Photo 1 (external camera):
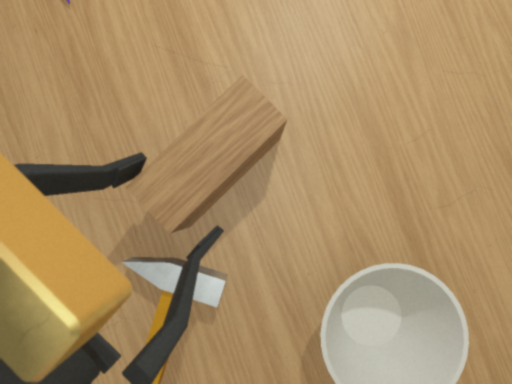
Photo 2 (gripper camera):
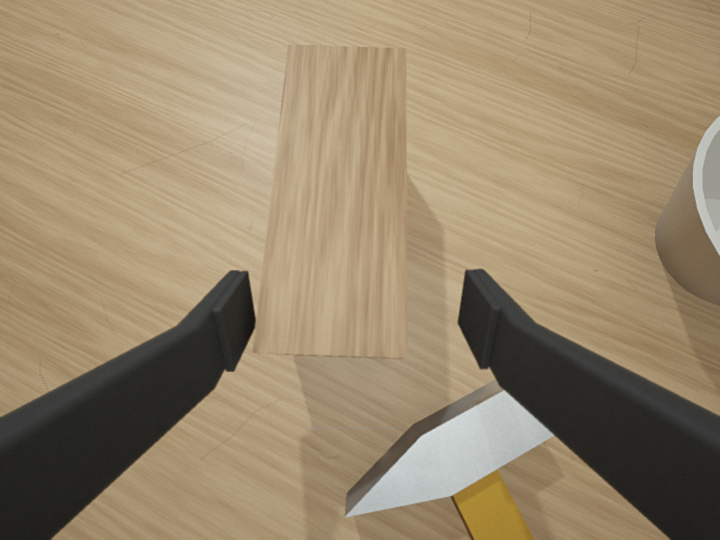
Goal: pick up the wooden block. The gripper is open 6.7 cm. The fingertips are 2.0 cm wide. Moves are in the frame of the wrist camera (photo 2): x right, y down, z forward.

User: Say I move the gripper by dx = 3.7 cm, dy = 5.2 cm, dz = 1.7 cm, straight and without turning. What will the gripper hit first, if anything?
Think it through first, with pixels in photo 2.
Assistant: Path of the gripper's tip: (357, 297) to (455, 432)
Height above the table: 5.3 cm to 2.3 cm
After 0.7 cm, a finger hits the wooden block at (264, 353).
Answer: The wooden block

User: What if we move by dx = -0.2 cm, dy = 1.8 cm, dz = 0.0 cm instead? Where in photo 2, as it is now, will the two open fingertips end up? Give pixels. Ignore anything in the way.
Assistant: (247, 353) and (454, 351)

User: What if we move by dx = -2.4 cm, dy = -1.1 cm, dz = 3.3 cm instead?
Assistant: (222, 265) and (380, 264)

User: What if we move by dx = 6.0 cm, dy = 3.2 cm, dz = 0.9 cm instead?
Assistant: (432, 387) and (622, 385)

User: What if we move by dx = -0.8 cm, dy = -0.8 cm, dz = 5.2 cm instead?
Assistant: (272, 271) and (411, 270)

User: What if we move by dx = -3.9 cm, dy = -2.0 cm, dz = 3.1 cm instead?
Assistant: (184, 244) and (345, 244)

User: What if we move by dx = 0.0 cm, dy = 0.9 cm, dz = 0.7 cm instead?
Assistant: (260, 322) and (453, 321)

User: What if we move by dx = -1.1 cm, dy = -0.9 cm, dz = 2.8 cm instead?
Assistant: (248, 270) and (412, 269)

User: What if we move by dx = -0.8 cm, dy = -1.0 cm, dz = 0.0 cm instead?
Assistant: (229, 267) and (436, 266)
